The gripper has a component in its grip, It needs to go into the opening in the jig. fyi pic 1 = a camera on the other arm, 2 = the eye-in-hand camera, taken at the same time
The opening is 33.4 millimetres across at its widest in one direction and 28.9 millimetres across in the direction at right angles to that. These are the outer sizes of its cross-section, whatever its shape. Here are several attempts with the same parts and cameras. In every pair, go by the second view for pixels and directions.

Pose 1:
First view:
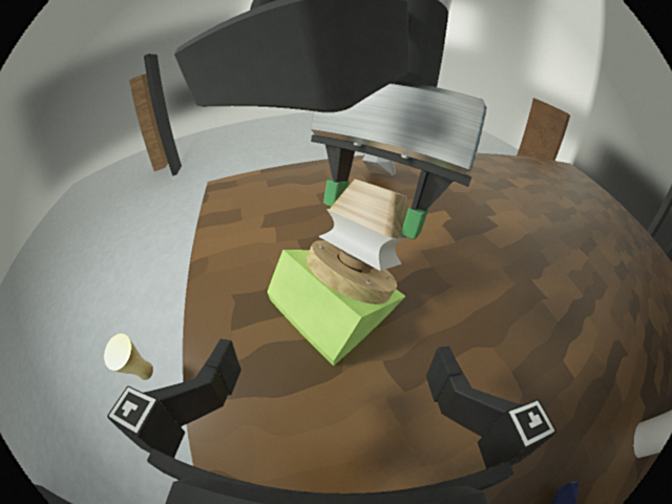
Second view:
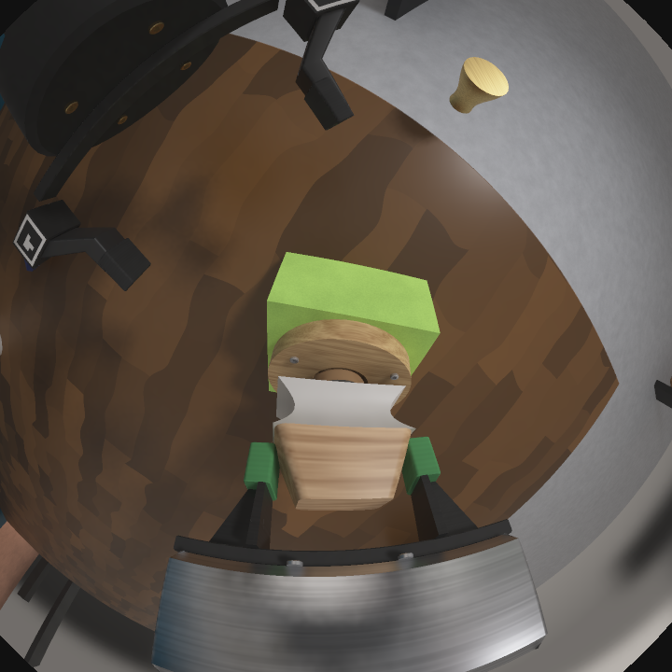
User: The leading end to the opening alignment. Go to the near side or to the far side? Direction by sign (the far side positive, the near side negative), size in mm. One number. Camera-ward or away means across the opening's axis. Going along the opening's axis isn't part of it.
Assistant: +1.2
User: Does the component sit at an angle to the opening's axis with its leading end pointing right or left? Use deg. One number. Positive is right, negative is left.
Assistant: -7
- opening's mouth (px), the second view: x=340, y=383
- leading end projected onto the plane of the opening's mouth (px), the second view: x=336, y=382
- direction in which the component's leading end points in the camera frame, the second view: [-0.03, -0.69, 0.72]
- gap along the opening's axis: 2.3 mm

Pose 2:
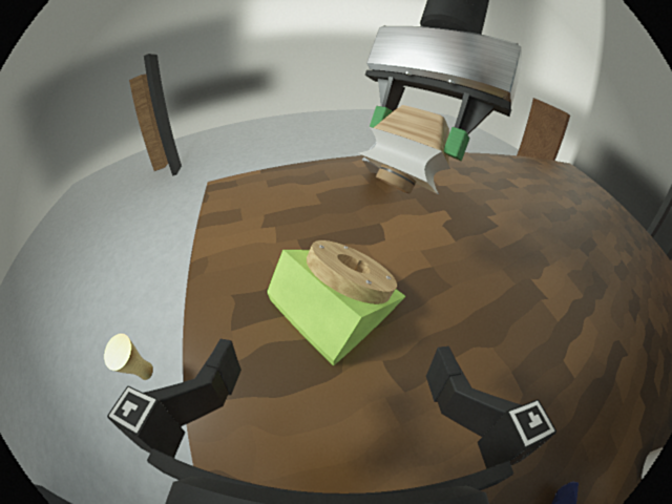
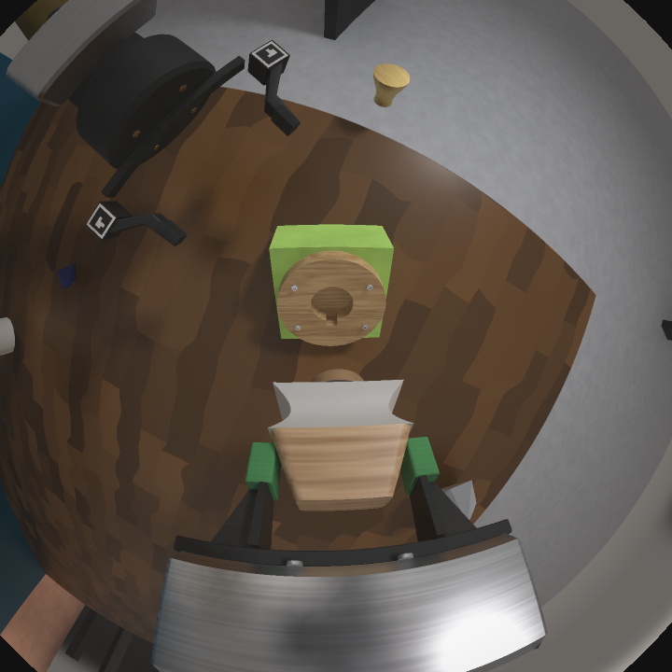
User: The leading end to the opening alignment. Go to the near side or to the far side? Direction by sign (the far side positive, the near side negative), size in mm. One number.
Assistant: 0.0
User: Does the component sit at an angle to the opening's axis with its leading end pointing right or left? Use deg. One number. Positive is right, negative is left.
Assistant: 0
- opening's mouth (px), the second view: x=332, y=304
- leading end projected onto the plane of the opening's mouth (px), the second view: x=332, y=304
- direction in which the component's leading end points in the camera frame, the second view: [-0.03, -0.69, 0.72]
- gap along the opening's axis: 67.4 mm

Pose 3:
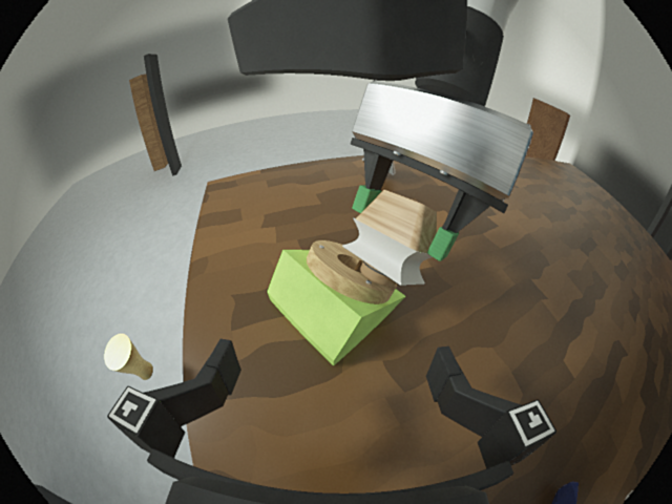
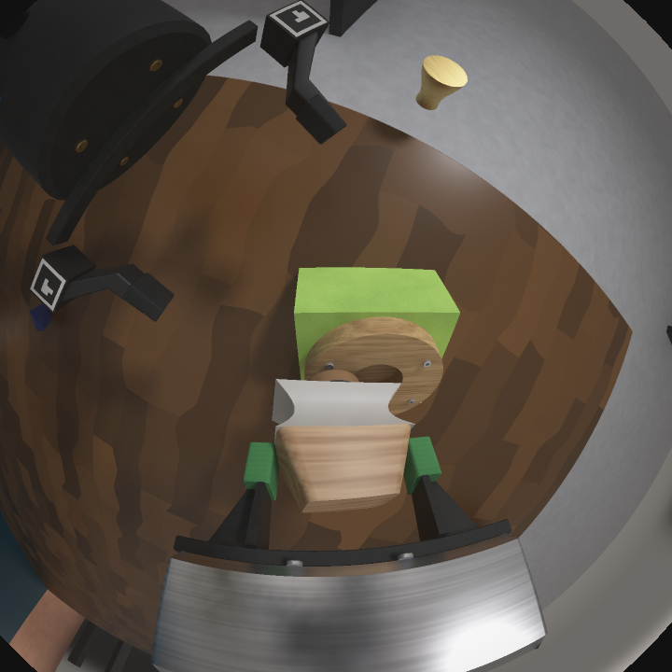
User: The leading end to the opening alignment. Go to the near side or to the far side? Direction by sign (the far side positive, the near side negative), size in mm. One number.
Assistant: +4.8
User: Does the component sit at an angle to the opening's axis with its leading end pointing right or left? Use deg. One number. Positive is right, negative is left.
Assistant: -5
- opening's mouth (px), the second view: x=376, y=382
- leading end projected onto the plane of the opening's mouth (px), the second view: x=331, y=381
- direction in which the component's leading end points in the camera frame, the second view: [-0.12, -0.68, 0.72]
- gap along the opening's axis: 3.0 mm

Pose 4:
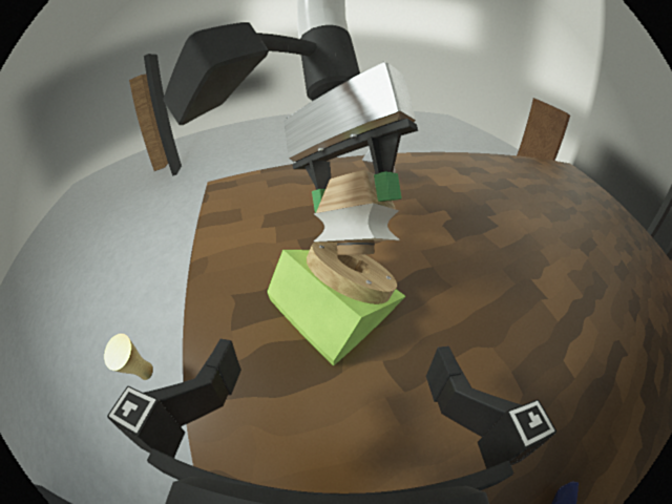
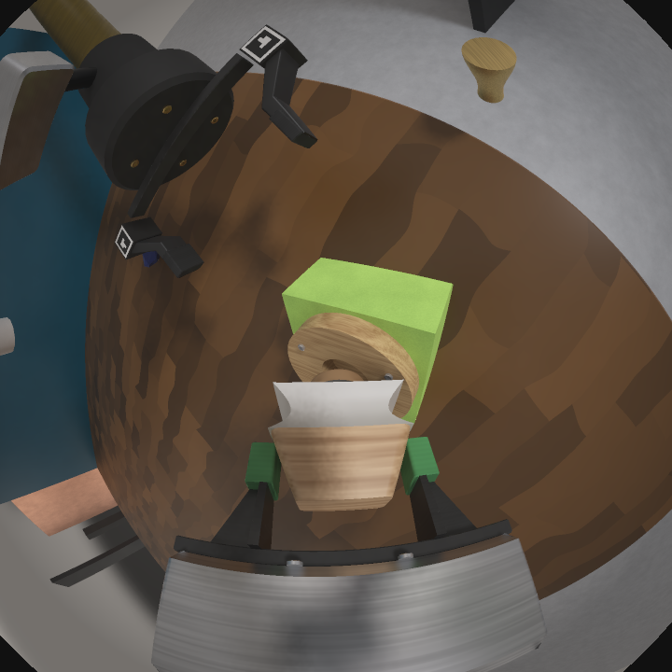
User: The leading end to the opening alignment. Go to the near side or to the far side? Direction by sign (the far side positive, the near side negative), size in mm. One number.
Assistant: +3.6
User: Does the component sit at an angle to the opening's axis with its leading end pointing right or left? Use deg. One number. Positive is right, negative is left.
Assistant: -28
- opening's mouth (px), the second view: x=345, y=378
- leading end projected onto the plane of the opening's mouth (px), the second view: x=344, y=374
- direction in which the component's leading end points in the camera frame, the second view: [-0.03, -0.69, 0.72]
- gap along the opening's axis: 8.4 mm

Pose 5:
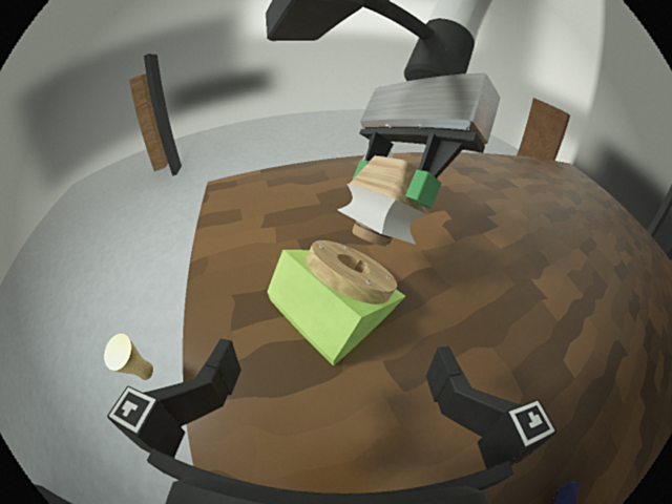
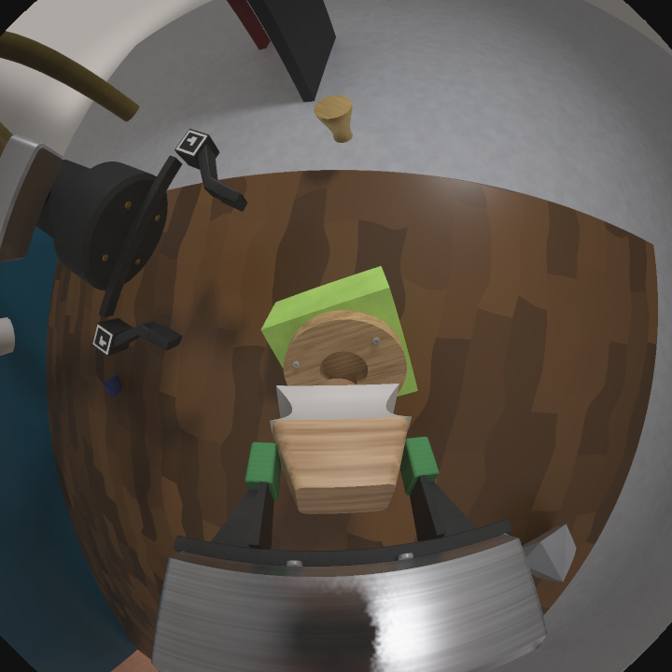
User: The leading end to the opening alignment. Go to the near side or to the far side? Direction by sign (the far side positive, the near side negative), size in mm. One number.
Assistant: +0.6
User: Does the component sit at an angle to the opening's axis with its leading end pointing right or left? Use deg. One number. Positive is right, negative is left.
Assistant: -5
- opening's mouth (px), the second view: x=343, y=371
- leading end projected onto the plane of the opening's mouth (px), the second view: x=337, y=370
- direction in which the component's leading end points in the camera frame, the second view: [-0.04, -0.49, 0.87]
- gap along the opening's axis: 24.0 mm
